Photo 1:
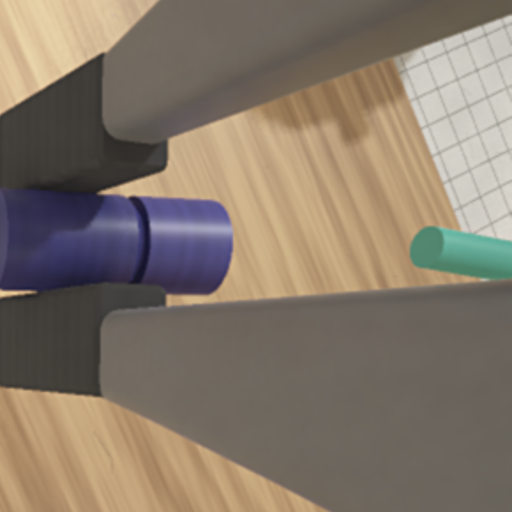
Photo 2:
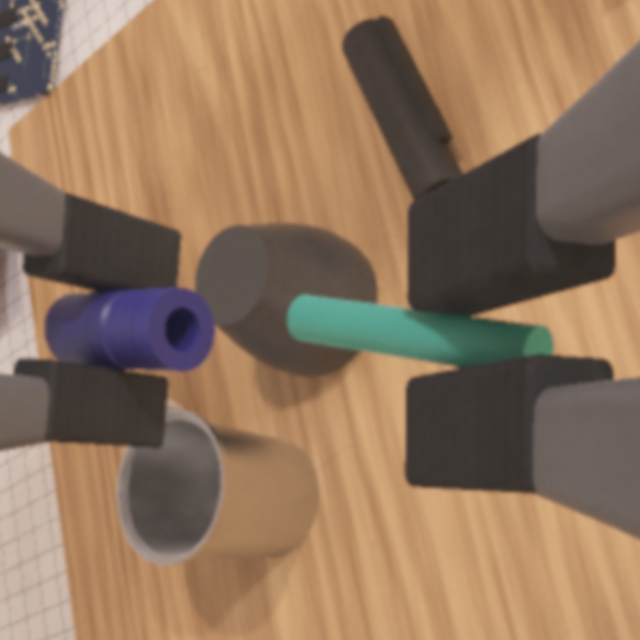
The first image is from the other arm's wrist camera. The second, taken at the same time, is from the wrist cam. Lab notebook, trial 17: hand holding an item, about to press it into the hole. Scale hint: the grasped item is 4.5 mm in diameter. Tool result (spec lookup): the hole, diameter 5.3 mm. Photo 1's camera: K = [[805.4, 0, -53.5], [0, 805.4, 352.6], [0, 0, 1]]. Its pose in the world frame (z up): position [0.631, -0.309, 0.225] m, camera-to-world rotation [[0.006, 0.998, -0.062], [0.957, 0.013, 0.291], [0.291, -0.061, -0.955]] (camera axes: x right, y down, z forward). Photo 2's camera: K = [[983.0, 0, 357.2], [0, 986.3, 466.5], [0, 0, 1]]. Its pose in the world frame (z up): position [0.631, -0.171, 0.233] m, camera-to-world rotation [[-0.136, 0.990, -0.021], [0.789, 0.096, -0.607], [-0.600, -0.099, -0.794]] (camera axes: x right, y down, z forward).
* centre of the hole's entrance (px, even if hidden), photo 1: (206, 248)
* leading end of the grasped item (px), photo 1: (426, 247)
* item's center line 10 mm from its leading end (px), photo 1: (503, 261)
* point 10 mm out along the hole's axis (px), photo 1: (292, 251)
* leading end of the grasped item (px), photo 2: (303, 318)
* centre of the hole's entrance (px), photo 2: (182, 329)
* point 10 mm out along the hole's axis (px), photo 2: (238, 329)
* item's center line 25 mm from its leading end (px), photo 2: (513, 349)
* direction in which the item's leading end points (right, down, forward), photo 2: [-0.73, -0.20, 0.65]
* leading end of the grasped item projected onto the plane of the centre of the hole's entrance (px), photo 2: (160, 320)
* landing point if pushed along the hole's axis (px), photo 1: (224, 238)
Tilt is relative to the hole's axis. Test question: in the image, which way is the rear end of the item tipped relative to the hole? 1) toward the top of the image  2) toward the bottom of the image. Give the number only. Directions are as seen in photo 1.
2
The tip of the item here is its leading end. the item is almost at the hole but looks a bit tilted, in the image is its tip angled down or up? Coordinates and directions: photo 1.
its tip is angled up.
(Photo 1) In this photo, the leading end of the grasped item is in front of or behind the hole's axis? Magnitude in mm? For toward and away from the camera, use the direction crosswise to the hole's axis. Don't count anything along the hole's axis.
in front, 3.1 mm
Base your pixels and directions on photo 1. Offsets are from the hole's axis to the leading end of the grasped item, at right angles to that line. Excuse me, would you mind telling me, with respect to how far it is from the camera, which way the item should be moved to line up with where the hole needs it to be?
Farther from the camera
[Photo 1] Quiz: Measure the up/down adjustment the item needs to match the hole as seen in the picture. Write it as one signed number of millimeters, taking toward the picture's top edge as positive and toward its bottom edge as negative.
-1.1 mm
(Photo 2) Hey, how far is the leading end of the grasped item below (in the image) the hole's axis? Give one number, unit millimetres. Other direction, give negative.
-1.1
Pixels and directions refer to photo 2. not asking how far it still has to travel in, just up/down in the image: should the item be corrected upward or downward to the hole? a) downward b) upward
a
